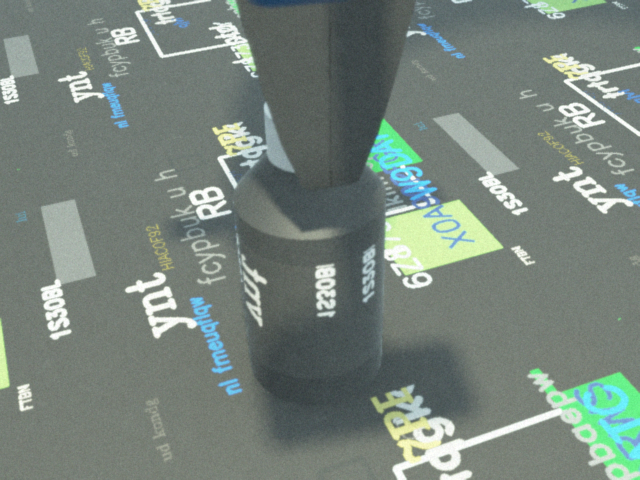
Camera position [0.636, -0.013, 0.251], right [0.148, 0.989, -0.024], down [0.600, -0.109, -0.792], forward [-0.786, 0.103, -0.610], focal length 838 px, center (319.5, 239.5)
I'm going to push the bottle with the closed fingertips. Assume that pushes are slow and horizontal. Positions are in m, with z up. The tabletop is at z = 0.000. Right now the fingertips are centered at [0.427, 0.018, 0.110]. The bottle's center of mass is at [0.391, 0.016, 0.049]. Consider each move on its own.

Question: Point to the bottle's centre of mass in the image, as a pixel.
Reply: [312, 264]

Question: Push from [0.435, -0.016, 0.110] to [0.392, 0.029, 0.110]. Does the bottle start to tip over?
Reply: Yes

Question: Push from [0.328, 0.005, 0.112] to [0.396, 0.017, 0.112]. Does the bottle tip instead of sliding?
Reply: Yes

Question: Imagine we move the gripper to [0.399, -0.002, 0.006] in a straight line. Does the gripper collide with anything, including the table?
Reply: Yes.
